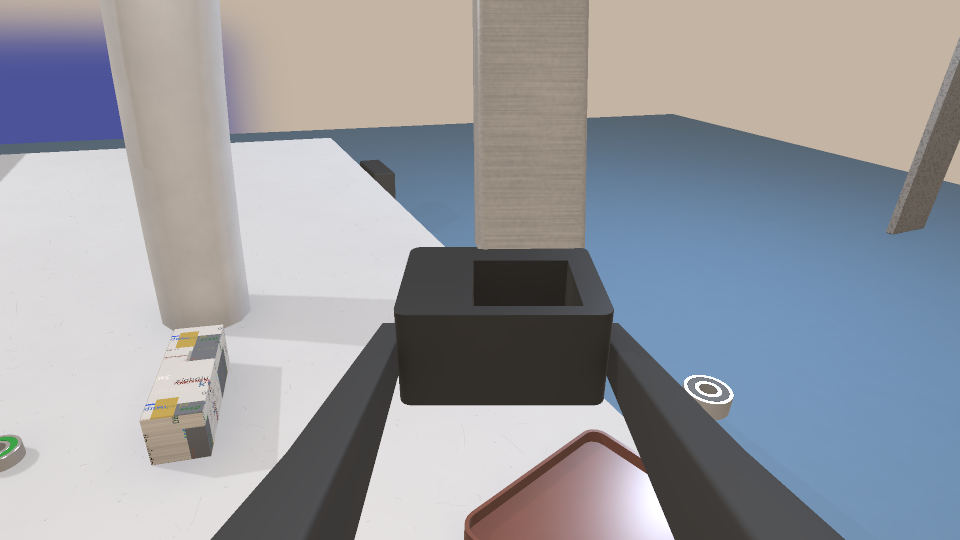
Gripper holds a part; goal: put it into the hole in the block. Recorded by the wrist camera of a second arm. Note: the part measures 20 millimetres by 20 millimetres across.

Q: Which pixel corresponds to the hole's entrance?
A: (524, 281)
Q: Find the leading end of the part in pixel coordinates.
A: (525, 244)
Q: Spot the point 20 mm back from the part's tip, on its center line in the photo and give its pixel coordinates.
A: (526, 142)
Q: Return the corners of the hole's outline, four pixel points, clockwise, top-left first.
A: (473, 260), (567, 260), (583, 306), (472, 306)
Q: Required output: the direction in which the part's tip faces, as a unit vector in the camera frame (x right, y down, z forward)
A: [0.01, 0.99, 0.13]
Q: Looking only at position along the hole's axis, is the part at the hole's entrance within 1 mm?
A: No
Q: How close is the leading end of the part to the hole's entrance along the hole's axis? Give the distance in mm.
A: 9.3 mm
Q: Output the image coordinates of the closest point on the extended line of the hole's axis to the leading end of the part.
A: (525, 240)
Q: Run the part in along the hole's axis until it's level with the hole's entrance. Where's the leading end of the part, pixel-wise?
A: (524, 285)
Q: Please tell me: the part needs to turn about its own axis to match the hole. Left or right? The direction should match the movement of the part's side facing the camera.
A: Left
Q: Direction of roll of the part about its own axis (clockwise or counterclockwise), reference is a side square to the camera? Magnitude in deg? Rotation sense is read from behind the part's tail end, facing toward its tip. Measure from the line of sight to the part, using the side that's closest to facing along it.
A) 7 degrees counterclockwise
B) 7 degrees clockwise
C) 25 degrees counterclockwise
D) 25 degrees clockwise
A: A
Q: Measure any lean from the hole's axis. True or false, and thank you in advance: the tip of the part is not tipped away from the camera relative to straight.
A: True
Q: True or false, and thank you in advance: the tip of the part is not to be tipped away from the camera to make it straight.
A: False
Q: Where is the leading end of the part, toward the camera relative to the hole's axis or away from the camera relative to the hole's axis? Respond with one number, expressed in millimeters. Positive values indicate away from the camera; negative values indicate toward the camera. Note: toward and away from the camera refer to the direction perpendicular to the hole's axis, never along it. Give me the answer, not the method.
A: -1.9
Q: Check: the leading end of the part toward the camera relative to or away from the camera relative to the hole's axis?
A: Toward
